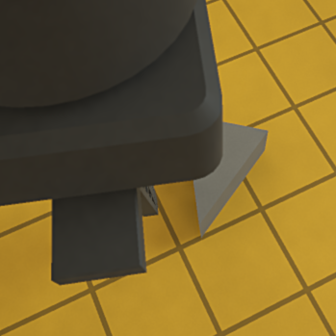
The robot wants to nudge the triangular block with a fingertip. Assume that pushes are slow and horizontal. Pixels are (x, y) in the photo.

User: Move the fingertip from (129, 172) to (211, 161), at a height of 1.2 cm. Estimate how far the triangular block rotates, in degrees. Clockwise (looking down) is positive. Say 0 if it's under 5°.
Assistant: 0
